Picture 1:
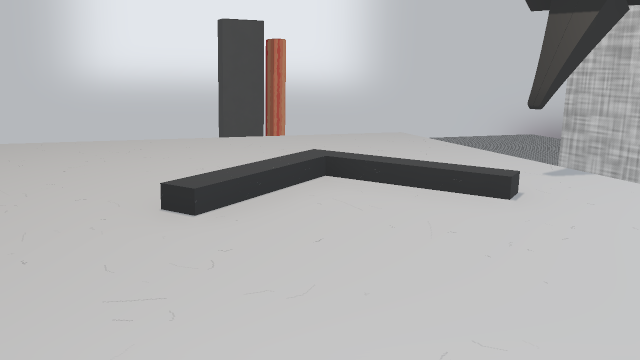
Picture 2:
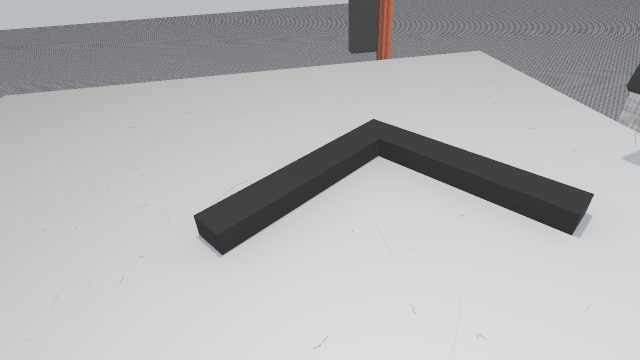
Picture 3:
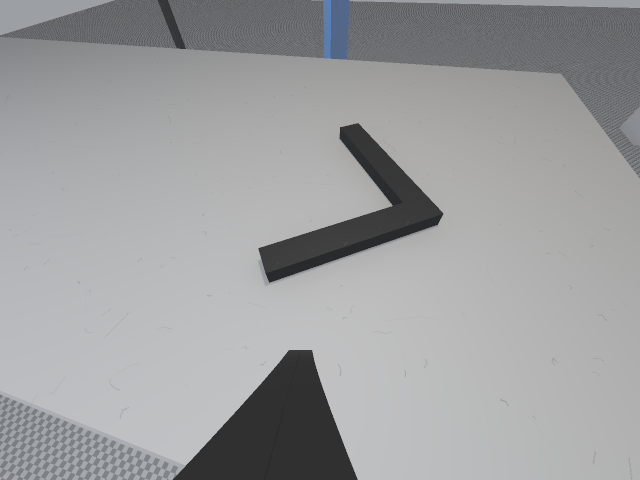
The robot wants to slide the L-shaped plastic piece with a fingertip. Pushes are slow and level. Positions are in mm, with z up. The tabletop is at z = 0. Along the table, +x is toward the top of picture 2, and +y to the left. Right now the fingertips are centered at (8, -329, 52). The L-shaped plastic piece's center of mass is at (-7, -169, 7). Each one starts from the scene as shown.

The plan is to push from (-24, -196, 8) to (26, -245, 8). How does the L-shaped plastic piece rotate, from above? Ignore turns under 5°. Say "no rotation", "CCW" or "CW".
CCW

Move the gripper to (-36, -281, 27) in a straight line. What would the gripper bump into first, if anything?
Nothing

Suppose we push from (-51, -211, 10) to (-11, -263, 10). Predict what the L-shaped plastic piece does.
It slides, and turns counterclockwise by about 20° (seen from above).

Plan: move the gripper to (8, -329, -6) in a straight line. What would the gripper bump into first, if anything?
The table

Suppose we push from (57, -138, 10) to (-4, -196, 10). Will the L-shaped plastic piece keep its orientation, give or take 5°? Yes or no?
No

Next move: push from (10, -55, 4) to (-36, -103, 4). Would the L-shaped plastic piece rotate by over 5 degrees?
Yes.
